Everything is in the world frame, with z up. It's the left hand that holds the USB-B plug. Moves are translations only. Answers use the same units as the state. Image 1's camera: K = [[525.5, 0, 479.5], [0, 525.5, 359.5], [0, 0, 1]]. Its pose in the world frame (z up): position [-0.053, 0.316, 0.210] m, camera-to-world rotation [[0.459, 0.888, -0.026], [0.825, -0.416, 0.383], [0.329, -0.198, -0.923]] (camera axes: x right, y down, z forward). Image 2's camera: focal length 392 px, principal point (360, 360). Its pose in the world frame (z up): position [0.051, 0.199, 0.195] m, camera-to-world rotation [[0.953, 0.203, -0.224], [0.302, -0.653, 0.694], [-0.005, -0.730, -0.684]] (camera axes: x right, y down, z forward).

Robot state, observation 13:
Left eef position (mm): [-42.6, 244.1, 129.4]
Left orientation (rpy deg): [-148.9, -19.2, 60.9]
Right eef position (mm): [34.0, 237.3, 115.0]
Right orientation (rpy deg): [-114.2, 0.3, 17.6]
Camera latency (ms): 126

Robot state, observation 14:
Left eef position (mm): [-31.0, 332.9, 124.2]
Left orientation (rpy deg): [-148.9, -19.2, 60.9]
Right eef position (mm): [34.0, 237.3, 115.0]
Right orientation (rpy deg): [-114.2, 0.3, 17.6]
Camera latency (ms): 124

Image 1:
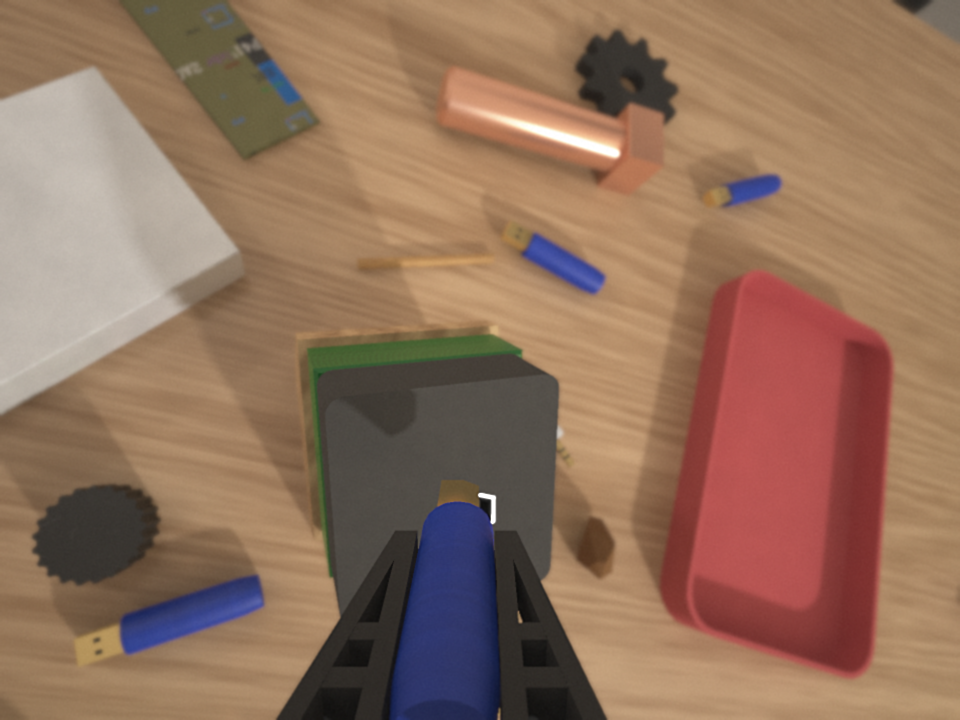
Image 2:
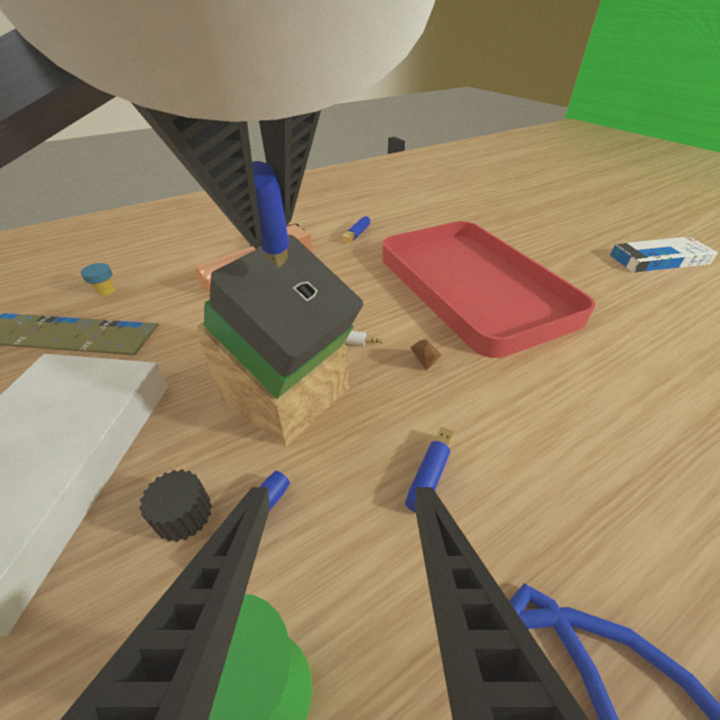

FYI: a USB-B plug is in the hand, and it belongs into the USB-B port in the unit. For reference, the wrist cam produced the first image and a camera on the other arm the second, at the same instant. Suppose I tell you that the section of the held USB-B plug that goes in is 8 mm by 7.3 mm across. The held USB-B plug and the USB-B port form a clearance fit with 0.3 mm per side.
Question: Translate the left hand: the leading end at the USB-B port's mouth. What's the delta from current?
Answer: [8.8, 6.8, -20.0]
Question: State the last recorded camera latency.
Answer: 124 ms
